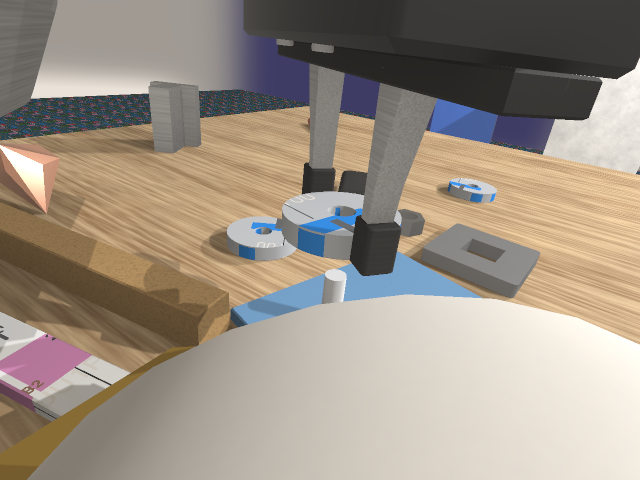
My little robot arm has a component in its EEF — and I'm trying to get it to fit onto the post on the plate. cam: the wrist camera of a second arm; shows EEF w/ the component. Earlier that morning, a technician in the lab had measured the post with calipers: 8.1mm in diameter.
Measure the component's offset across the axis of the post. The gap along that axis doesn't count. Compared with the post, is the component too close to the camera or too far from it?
Too close

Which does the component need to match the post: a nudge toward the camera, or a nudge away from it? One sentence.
It needs a nudge away from the camera.

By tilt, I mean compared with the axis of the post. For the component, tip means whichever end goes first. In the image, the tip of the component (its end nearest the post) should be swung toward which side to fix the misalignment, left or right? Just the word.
left

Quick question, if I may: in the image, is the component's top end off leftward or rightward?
It is off 2° leftward.

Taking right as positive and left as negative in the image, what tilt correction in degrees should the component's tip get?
-2°
